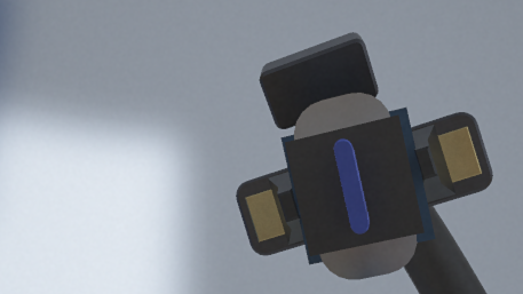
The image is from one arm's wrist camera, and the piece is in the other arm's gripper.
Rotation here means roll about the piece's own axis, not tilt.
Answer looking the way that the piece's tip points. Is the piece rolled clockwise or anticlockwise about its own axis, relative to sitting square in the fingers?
Anticlockwise

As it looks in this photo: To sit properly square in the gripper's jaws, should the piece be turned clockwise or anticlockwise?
Anticlockwise

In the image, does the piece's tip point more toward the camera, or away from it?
Toward

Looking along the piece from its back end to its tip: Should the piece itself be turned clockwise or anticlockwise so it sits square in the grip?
Clockwise

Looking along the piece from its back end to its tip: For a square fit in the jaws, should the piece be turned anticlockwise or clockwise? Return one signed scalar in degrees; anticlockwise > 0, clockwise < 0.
-4.8
